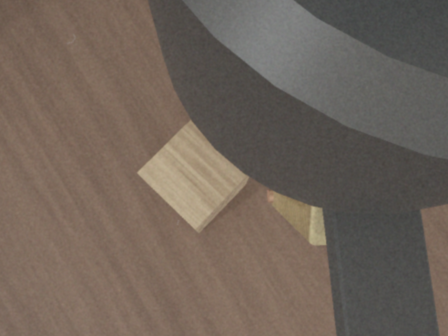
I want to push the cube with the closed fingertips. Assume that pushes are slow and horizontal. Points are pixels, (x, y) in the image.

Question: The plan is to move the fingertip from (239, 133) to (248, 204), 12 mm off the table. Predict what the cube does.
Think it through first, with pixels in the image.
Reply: In the image, it goes mostly down.
The center of mass is at (196, 179).
The push's line passes right of the center of mass.
Pushing down, right of the center of mass, turns it clockwise.
Answer: It slides, and turns clockwise by about 25° (seen from above).
